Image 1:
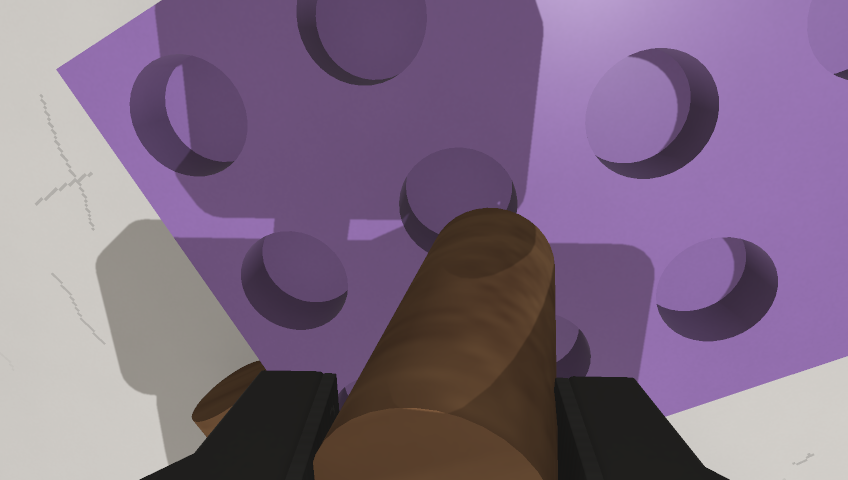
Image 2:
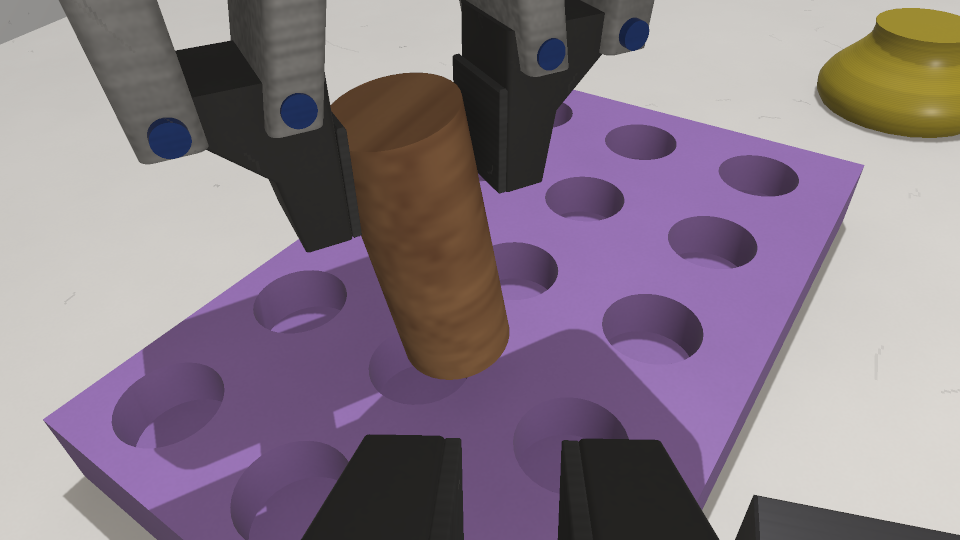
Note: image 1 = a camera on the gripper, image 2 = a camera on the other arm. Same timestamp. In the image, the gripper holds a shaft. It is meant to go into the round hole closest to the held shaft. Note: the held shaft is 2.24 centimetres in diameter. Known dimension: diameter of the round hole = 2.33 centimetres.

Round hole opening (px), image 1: [457, 206]
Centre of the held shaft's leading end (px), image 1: [491, 266]
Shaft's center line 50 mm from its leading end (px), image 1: [438, 472]
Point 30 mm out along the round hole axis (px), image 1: [454, 267]
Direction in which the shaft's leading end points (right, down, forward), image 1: [0.22, -0.35, 0.91]
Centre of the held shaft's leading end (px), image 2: [456, 336]
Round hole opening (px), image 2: [420, 363]
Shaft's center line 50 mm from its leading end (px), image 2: [398, 135]
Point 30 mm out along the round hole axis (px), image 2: [406, 261]
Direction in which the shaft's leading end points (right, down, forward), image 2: [0.16, 0.70, 0.69]
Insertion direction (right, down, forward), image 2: [0.03, 0.76, 0.65]
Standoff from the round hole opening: 1.23 cm
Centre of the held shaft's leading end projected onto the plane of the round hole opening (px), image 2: [460, 374]
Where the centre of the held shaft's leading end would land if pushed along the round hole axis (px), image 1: [488, 242]
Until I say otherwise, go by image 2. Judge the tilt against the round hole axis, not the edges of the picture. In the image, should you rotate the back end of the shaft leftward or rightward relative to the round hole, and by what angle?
Rightward, 8°
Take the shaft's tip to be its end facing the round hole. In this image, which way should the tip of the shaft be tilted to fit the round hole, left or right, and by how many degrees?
Left, 8 degrees
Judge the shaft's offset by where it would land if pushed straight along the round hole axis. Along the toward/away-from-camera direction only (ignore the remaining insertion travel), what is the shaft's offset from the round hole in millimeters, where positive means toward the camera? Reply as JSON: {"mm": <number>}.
{"mm": 4.8}
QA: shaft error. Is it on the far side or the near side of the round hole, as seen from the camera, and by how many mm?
Near side, 4.8 mm
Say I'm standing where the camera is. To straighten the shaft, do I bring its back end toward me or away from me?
Away
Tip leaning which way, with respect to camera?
Away from the camera.
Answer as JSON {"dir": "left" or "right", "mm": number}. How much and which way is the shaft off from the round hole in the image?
{"dir": "right", "mm": 8.6}
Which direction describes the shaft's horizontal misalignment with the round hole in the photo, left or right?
Right
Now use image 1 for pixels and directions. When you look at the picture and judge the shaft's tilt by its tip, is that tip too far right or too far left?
The tip is too far right.
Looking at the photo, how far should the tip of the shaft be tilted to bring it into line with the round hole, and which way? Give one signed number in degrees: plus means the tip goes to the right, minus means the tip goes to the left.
-8°
